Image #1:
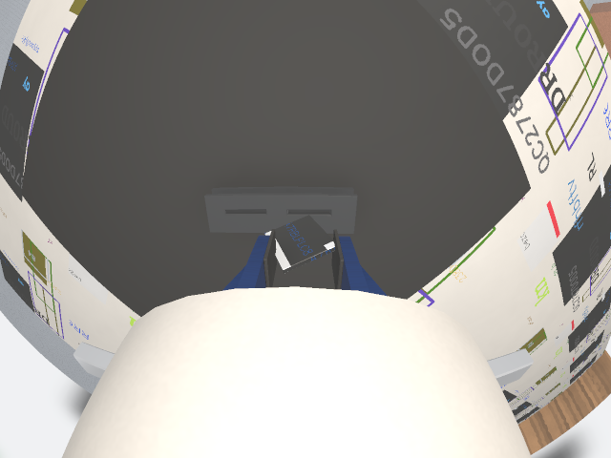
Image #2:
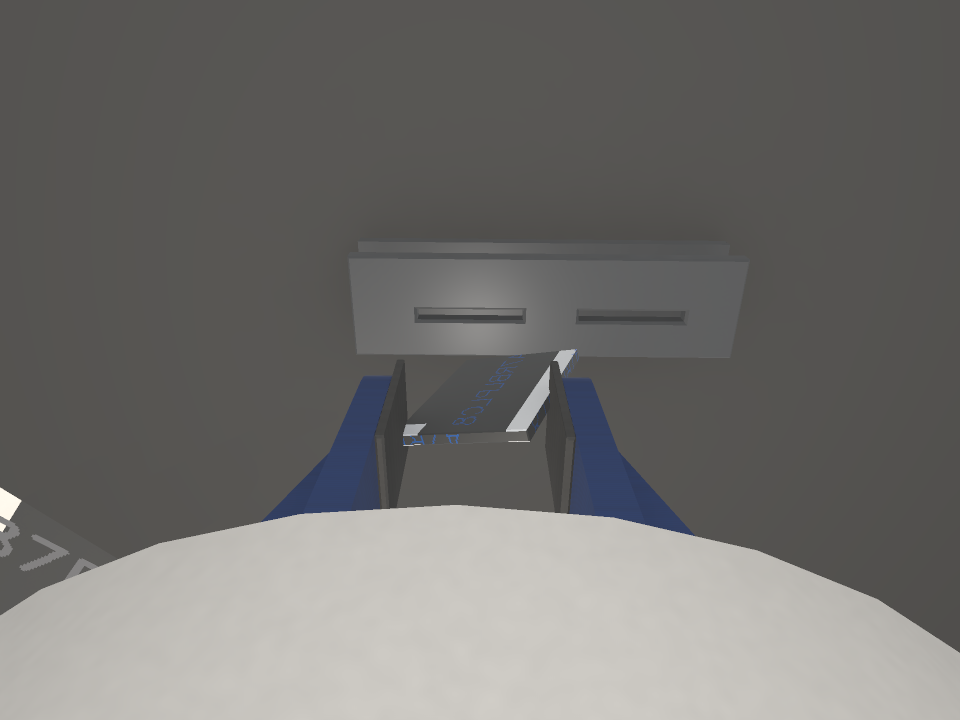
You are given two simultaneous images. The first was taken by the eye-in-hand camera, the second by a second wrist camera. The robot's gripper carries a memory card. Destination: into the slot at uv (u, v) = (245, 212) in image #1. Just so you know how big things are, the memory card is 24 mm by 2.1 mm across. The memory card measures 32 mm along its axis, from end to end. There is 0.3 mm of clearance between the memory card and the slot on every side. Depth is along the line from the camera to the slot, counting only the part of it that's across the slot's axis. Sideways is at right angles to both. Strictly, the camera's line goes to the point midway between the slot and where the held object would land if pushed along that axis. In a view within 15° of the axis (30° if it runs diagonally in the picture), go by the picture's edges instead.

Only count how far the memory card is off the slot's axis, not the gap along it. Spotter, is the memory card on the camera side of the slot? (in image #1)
Yes
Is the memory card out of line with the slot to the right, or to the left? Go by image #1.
right
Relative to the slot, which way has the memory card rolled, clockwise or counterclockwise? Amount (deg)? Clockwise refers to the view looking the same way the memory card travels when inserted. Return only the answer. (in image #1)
15.7° counterclockwise
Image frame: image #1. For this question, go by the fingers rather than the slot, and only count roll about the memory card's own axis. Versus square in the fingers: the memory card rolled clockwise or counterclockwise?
Counterclockwise
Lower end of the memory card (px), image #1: (287, 225)
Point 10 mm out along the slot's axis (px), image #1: (240, 219)
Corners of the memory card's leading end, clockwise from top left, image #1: (264, 233), (309, 214), (310, 218), (266, 236)
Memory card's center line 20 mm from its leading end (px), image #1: (301, 244)
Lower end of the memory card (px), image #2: (520, 359)
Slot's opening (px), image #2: (632, 317)
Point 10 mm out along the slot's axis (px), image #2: (642, 334)
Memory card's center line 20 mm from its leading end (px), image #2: (485, 404)
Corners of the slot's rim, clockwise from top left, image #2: (579, 311), (686, 312), (684, 322), (578, 321)
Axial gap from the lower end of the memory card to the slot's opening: 20.4 mm
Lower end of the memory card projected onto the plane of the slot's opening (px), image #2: (516, 321)
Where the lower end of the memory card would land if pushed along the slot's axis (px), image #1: (290, 210)
